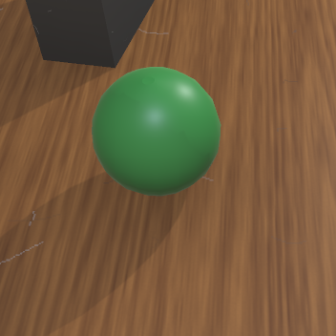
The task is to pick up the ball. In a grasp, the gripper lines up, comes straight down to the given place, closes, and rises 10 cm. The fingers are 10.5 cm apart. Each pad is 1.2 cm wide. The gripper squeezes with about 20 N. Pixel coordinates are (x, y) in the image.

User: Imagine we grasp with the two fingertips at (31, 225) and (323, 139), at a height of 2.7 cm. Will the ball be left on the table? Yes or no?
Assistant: Yes
